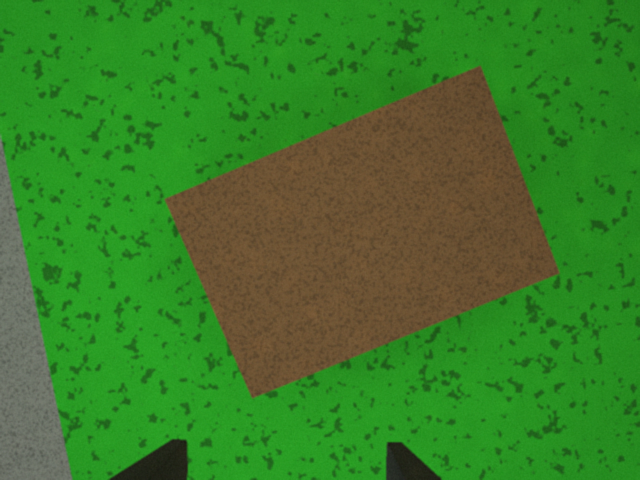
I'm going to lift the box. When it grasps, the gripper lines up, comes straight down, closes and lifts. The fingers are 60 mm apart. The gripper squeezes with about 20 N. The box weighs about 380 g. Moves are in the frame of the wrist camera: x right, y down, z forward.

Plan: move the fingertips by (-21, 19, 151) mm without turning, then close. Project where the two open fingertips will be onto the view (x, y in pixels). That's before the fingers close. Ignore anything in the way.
(223, 373) and (317, 374)

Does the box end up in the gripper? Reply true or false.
false
